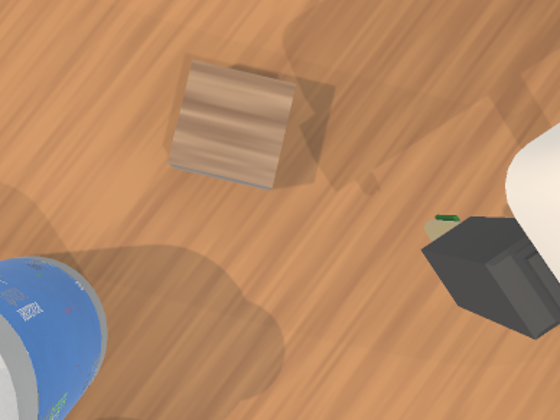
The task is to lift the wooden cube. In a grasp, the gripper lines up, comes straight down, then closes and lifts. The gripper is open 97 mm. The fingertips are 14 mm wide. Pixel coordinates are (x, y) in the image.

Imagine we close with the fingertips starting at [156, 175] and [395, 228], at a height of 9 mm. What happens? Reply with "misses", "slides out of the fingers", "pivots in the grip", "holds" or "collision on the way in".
slides out of the fingers
